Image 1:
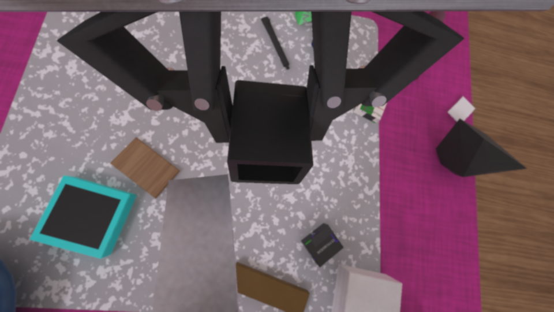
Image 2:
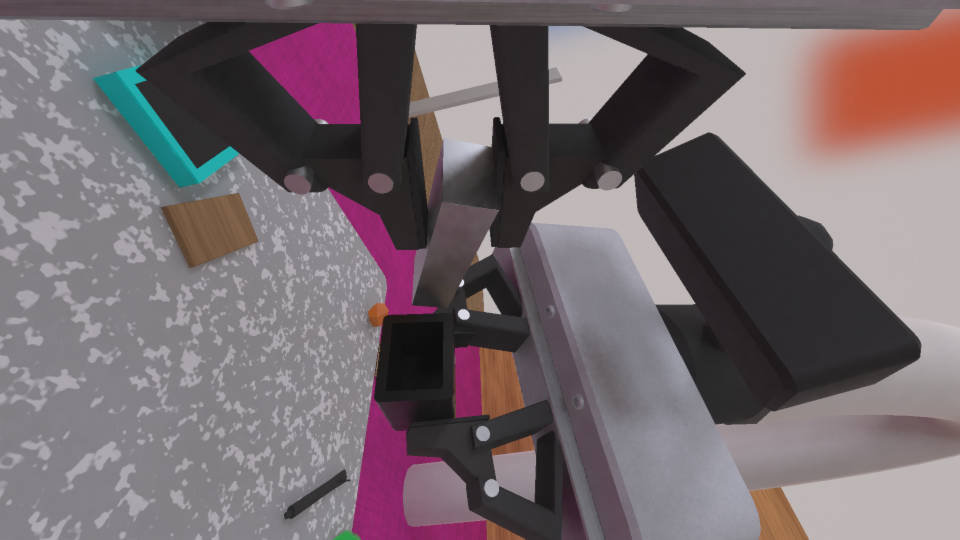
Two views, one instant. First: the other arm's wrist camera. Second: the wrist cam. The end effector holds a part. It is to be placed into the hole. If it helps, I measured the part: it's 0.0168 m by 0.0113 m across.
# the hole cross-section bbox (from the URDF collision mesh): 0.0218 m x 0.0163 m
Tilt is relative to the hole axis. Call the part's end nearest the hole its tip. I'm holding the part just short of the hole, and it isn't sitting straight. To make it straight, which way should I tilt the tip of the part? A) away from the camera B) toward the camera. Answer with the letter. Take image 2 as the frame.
B
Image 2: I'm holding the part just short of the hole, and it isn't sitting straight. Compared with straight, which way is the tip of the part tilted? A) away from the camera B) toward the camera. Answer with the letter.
A
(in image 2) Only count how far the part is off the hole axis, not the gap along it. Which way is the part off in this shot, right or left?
It's off to the right.
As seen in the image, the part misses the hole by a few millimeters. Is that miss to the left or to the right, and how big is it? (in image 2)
To the right, 8.5 mm
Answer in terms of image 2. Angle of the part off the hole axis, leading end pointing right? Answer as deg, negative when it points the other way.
-11
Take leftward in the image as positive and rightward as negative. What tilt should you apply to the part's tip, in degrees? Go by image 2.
-11°
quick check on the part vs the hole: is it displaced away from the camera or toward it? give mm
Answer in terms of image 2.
away from the camera, 20.3 mm
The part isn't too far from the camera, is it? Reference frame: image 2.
Yes, it is.
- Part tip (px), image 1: (202, 186)
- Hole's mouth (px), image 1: (268, 173)
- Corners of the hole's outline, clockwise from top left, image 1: (237, 163), (303, 166), (293, 182), (238, 180)
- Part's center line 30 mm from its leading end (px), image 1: (200, 297)
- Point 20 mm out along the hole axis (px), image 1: (267, 232)
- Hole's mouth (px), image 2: (416, 354)
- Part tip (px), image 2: (430, 282)
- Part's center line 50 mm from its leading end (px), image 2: (467, 181)
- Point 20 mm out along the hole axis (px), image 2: (407, 322)
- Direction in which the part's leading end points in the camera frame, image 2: [-0.27, 0.45, 0.85]
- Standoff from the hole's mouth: 6.8 mm
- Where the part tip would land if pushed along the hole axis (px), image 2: (432, 294)
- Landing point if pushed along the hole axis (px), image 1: (205, 166)
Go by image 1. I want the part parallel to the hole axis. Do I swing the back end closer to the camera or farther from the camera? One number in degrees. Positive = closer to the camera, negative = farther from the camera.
-14
